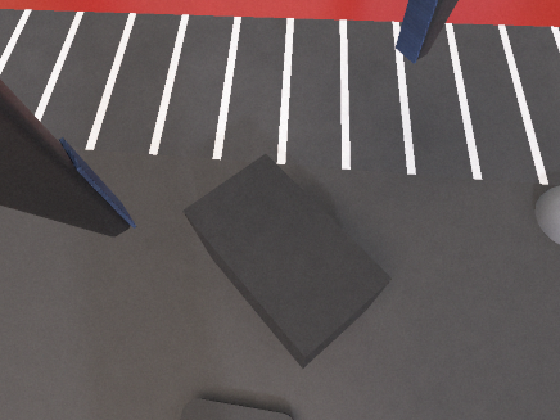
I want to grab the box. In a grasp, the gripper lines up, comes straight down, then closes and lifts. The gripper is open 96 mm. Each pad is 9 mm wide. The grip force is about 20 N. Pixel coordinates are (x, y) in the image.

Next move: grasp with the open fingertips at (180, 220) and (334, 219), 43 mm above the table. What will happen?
It slips out as the fingers close.
